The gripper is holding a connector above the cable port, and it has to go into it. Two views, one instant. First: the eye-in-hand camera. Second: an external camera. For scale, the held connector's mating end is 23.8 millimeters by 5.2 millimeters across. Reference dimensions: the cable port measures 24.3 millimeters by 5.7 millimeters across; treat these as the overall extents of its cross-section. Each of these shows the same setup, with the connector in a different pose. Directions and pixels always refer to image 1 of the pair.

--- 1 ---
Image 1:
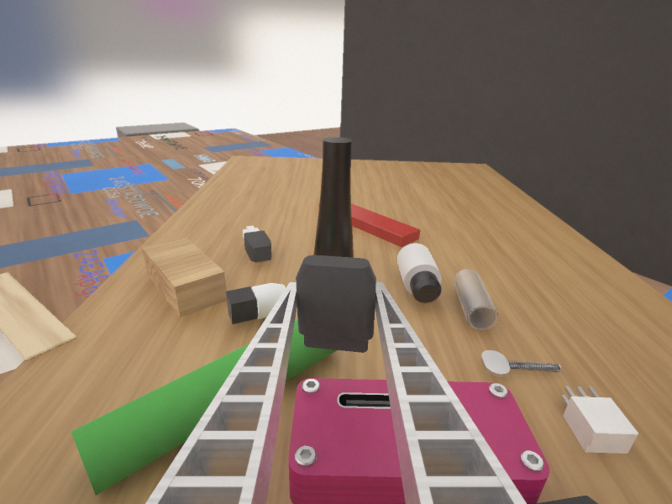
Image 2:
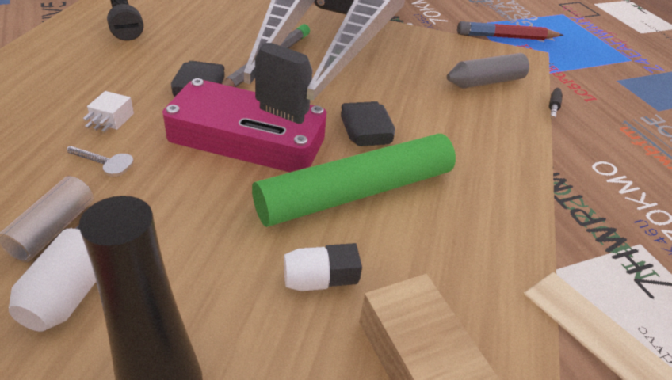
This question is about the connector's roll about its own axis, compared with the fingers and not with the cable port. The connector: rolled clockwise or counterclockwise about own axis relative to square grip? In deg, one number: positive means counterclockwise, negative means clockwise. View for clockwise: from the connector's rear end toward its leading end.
-9

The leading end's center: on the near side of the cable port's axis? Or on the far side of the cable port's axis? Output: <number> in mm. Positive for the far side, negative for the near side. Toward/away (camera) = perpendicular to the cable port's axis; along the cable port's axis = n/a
+8.1

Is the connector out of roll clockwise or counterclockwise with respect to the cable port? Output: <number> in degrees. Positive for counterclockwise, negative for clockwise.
-9

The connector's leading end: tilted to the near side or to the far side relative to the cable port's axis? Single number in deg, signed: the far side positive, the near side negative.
-3
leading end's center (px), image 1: (335, 346)
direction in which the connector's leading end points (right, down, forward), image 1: [0.00, 0.92, 0.40]

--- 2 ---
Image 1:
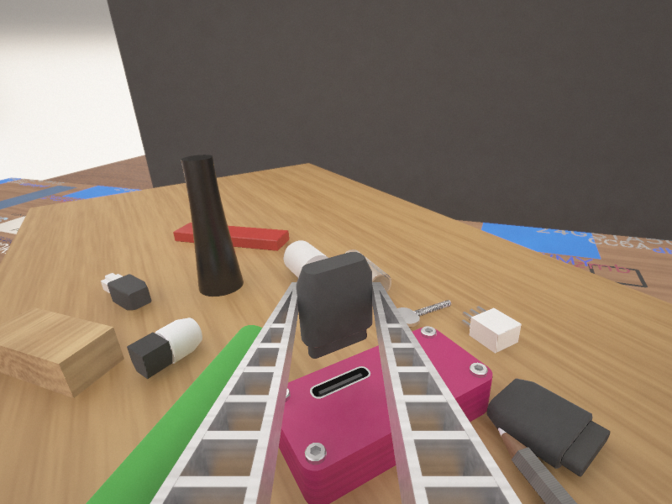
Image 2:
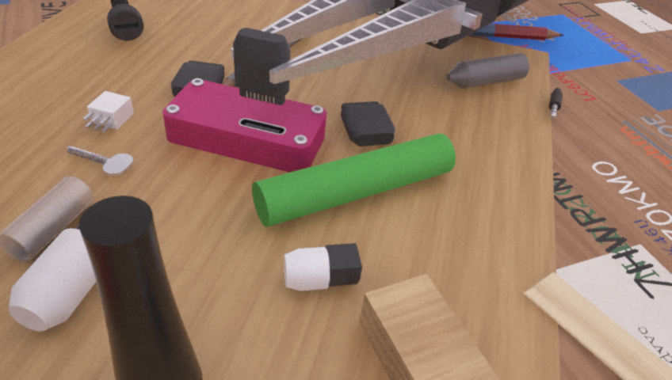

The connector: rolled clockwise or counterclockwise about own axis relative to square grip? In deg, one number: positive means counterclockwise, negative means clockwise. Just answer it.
+29

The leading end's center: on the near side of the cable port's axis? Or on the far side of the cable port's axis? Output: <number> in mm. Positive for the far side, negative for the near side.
+0.1

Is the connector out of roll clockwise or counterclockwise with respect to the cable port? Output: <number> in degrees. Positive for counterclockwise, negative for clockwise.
0

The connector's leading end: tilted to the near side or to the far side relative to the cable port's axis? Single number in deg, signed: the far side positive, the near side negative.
0
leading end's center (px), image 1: (338, 345)
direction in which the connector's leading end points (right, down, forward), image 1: [0.04, 0.91, 0.42]

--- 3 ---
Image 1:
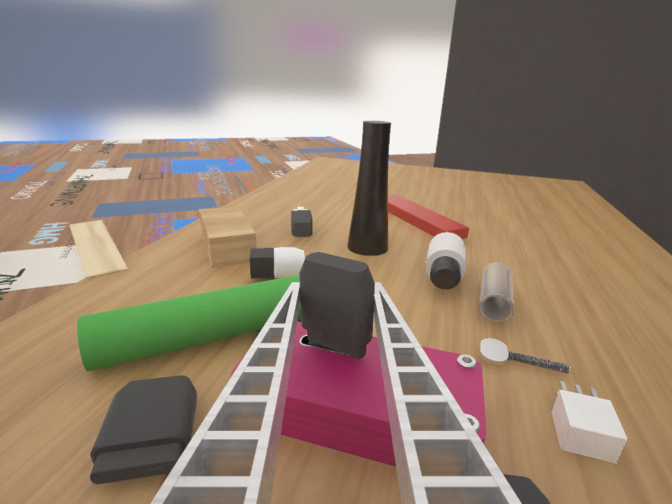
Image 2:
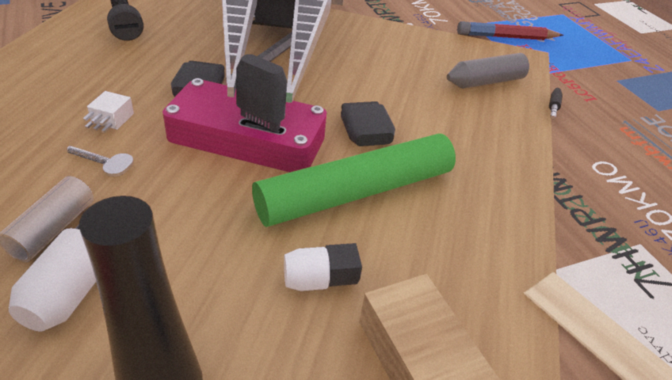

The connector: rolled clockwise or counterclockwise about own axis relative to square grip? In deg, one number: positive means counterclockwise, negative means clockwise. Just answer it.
-30

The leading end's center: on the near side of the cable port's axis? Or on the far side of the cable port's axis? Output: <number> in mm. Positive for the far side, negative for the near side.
-2.3

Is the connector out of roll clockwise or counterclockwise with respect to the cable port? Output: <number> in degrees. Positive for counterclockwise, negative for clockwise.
-14

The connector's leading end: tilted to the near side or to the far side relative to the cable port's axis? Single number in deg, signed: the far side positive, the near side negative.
0
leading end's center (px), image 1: (336, 346)
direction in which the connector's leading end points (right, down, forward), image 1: [0.00, 0.92, 0.40]

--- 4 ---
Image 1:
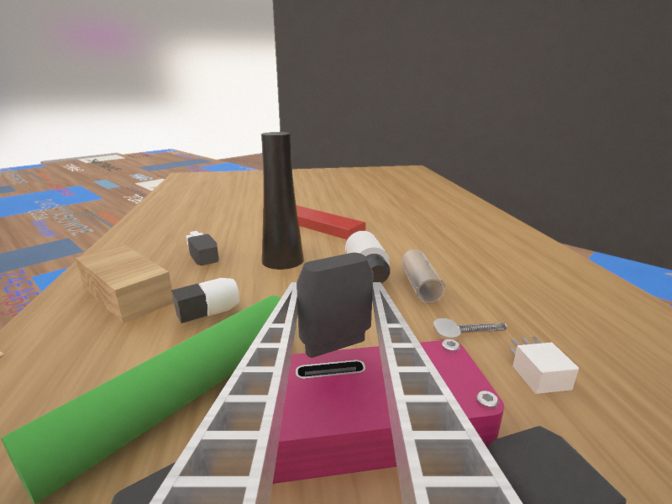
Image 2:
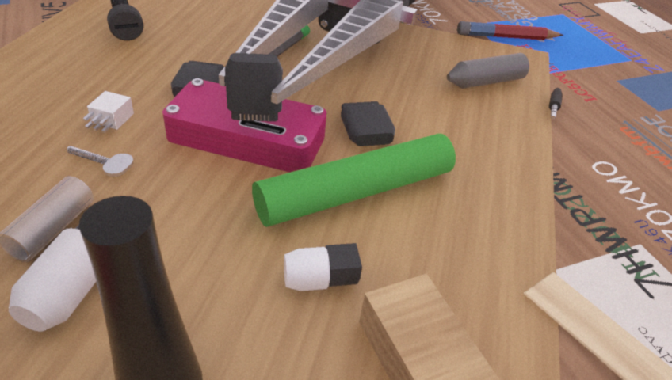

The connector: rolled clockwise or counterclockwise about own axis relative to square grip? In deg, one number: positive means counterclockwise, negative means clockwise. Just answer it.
+27

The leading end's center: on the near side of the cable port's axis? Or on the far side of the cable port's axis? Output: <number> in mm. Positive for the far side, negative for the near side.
+4.2

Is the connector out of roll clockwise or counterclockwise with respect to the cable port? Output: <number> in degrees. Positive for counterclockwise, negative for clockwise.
+18

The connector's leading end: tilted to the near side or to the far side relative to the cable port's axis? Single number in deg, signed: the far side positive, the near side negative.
0
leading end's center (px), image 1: (335, 346)
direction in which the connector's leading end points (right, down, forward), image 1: [0.00, 0.92, 0.40]
